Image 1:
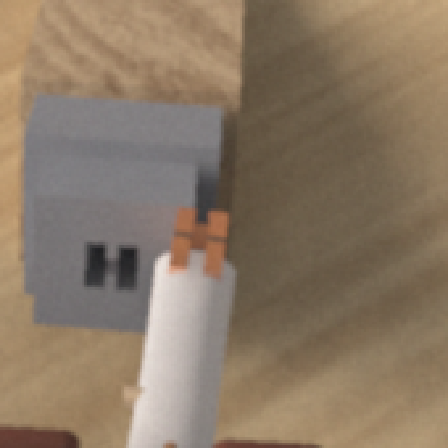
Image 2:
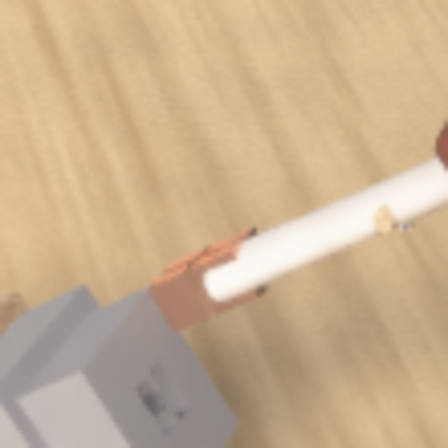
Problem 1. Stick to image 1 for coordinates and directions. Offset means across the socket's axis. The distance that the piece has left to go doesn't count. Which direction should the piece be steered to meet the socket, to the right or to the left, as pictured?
It should be steered to the left.

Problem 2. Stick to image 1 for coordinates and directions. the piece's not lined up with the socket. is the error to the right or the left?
to the right

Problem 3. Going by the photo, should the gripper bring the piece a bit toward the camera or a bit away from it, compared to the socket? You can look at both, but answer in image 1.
A bit away from the camera, 5 mm.

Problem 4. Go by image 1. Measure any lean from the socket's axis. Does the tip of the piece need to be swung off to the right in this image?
No.

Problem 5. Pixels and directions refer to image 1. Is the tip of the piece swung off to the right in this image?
Yes.

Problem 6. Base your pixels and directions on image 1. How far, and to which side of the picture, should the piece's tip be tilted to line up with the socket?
2° to the left
